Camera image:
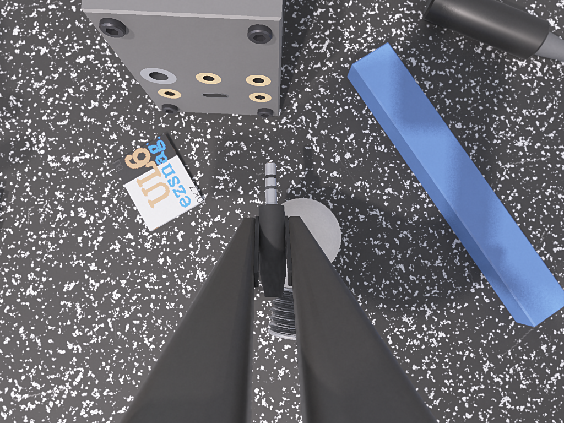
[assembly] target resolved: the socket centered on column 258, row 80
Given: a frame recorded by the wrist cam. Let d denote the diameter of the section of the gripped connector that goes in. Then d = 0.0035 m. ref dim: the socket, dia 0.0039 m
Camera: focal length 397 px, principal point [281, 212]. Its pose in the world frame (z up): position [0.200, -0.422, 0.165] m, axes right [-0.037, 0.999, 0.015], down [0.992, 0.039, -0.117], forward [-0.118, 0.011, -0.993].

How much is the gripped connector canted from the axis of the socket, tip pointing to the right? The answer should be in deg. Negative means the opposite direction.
-3

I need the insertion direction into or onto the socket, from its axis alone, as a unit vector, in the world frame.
[-1.00, 0.00, 0.00]

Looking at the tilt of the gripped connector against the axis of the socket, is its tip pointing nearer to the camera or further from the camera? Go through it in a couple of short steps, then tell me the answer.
If it were straight, the gripped connector would be seen about 76° from end-on
It's seen about 71° from end-on
Its rear end leans 76 - 71 = 5° nearer to the camera, so its tip points further from the camera
Answer: further

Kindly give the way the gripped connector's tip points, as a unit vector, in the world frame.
[-0.99, -0.06, -0.09]

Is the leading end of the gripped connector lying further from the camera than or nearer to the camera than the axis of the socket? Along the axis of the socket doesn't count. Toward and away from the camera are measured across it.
nearer

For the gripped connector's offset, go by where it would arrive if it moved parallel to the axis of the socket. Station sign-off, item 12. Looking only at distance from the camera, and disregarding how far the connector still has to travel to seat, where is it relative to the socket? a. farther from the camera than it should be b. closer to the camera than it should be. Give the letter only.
b

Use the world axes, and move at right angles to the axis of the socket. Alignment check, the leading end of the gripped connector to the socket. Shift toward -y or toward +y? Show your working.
Move to the right ≈ -5.0 mm, along [0.00, 1.00, -0.04]
Move further from the camera ≈ 3.1 mm, along [0.00, -0.04, -1.00]
y: -5.0 × 1.0 + 3.1 × -0.04 = -5.1 mm
Answer: -y

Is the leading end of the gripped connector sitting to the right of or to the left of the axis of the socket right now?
right

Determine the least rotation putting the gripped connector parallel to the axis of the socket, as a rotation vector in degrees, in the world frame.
[0, 5, -4]
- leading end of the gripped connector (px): [270, 163]
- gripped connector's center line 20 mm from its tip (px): [272, 226]
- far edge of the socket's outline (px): [258, 83]
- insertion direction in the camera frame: [0.04, -0.99, 0.12]
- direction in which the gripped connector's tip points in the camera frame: [-0.03, -0.98, 0.20]

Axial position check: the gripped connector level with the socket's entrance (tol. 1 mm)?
no
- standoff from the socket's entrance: 28.2 mm
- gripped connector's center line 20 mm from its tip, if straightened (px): [267, 227]
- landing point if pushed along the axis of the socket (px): [274, 77]
